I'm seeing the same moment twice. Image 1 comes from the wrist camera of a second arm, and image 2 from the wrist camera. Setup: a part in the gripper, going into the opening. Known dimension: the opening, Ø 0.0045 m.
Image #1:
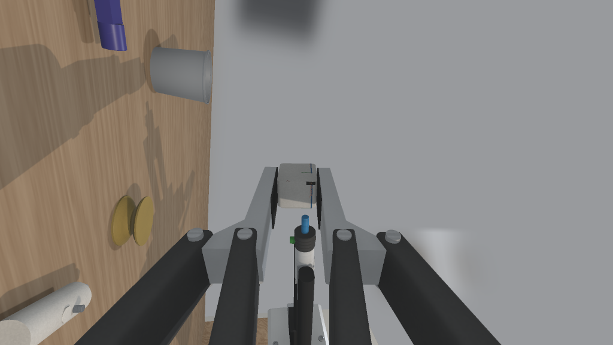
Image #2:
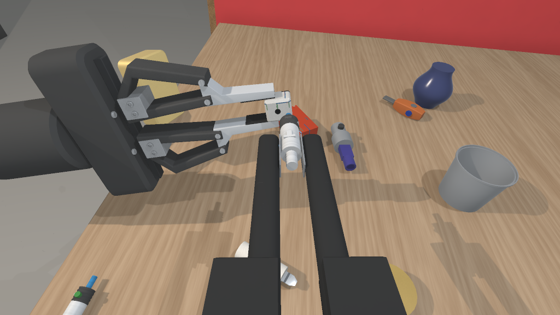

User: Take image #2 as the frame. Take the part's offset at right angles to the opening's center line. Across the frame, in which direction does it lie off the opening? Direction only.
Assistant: right
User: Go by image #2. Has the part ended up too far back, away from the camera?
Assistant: No
